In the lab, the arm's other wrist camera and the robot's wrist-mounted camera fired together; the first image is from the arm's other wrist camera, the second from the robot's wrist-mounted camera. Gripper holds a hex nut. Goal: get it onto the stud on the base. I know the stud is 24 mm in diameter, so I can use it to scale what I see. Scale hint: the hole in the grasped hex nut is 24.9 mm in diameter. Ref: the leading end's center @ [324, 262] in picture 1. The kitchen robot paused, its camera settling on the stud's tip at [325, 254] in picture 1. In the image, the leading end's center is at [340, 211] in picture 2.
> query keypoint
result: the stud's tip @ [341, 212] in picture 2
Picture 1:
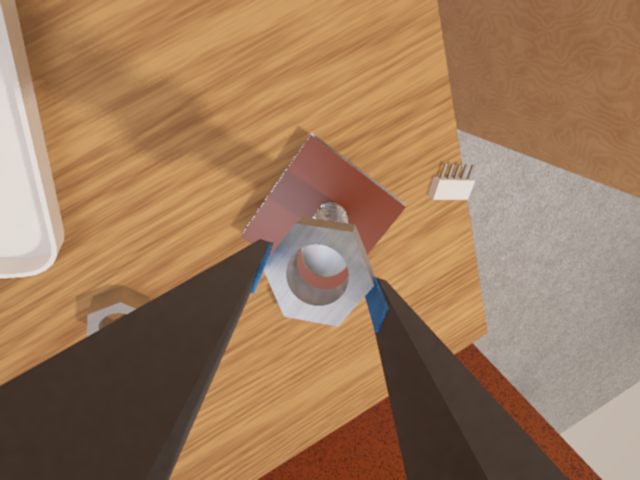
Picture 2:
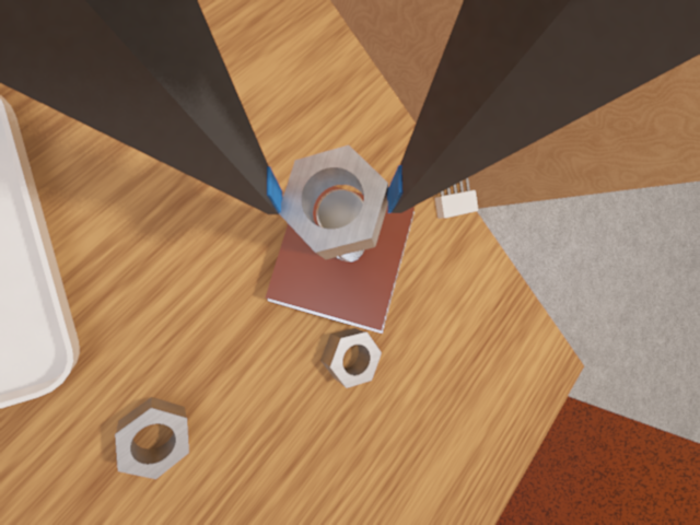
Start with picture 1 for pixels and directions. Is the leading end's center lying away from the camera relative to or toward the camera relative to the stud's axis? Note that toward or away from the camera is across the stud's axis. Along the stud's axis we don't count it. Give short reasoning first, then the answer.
Picture 1: leading end at [324, 262], stud at [325, 254]
Picture 2: leading end at [340, 211], stud at [341, 212]
Let g be the gap along the axis, d the offset away from picture 1's camera, and s the offset to the right in picture 1
s ≈ -0.2 mm
In picture 1 it looks 3.7 mm out along the axis: 0.29 g + 0.96 d = 3.7
In picture 2 it looks 0.6 mm out along the axis: 0.25 g - 0.97 d + 0.01 s = 0.6
Solving: g = 8.0 mm, d = 1.4 mm
Answer: Away
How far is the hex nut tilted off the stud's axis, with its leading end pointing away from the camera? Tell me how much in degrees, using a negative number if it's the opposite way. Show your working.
Leading end at [324, 262]
20 mm back along its center line: [317, 275]
If it were straight, that would be at [321, 278]
The difference has a component of 2.0 px toward the camera
At about 2.41 px/mm, that's 2.0 / 2.41 = 0.8 mm
Its rear end leans asin(0.8 / 20) = 2° that way, so its leading end points away from the camera
Answer: 2
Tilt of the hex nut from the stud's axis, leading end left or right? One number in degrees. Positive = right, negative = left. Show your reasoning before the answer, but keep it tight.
Leading end at [324, 262]
20 mm back along its center line: [317, 275]
If it were straight, that would be at [321, 278]
The difference has a component of 4.9 px left
At about 2.56 px/mm, that's 4.9 / 2.56 = 1.9 mm
Its rear end leans asin(1.9 / 20) = 5° that way, so its leading end points right
Answer: 5
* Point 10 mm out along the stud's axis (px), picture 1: [324, 260]
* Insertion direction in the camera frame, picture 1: [0.06, -0.24, 0.97]
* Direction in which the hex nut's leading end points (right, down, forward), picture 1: [0.14, -0.19, 0.97]
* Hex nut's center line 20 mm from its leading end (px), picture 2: [332, 198]
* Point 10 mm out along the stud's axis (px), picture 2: [339, 207]
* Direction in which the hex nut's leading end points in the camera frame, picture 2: [0.13, 0.13, 0.98]
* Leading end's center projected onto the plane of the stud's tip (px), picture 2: [341, 216]
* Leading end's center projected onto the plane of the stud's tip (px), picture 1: [324, 257]
